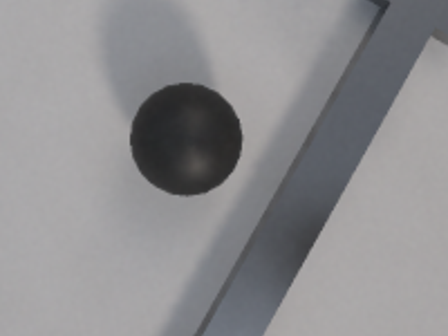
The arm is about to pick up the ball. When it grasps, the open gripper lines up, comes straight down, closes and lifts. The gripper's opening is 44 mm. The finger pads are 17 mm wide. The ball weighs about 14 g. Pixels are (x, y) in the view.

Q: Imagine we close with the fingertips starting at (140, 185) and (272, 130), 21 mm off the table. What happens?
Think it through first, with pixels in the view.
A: Way in: clear.
The fingers overlap it by 14 mm from their tips.
Width at the pads: 34 mm
Once gripped, the pads press on it about 10° from head-on.
Weight: about 14 g
Center of mass: (186, 139), 7 mm horizontally from the middle of where it's gripped
The pads can hold that.
Answer: It's held firmly, and lifts cleanly.
